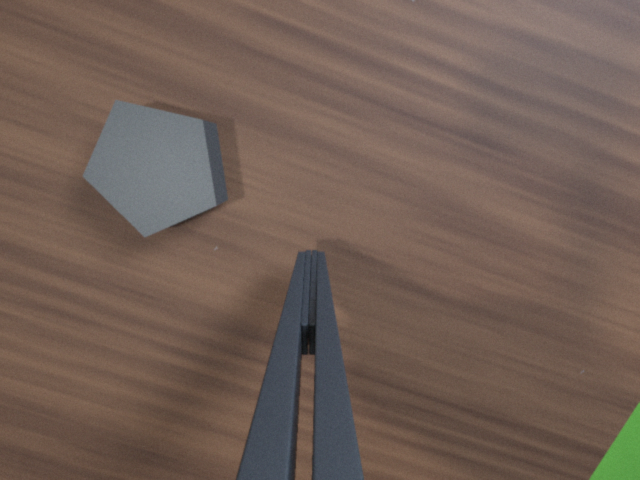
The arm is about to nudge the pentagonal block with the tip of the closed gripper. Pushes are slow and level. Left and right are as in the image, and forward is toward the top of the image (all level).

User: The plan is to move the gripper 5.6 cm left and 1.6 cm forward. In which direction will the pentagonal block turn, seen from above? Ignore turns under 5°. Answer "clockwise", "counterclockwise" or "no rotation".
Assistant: clockwise

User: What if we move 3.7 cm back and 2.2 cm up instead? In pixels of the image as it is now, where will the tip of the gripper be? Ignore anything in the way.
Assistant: (310, 392)
